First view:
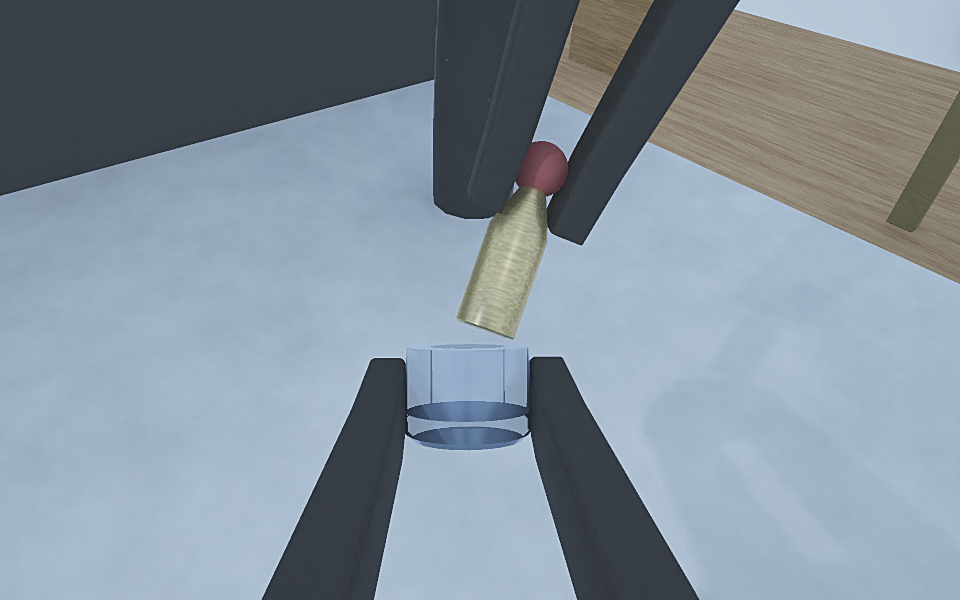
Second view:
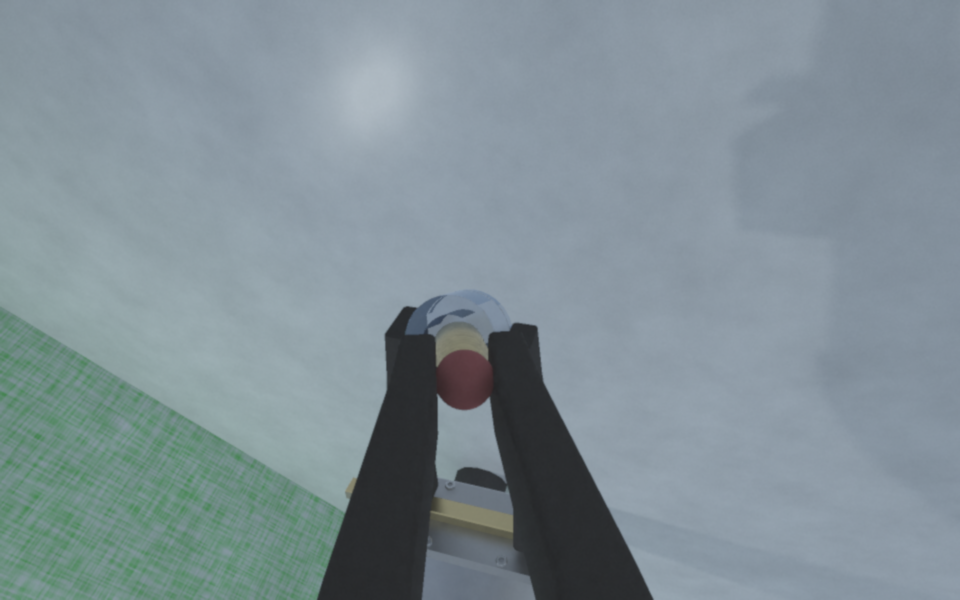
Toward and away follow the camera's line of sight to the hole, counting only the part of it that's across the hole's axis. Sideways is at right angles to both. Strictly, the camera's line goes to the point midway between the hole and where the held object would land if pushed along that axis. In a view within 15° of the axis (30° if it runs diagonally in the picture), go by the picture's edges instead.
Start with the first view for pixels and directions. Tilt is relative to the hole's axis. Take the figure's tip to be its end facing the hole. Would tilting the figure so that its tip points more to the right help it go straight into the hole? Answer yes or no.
yes
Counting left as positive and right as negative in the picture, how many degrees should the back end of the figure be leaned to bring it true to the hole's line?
19.6°
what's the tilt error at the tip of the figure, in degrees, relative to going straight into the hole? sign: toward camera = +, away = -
+3.3°
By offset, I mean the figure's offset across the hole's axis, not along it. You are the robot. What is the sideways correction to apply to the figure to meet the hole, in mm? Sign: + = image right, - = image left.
-4.5 mm
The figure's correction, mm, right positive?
-4.5 mm
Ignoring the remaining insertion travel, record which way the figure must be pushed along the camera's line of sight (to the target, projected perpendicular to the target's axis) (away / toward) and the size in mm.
Toward, 0.8 mm
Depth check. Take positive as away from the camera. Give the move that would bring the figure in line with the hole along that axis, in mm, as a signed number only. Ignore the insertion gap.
-0.8
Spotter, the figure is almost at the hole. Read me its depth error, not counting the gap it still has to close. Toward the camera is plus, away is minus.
-0.8 mm
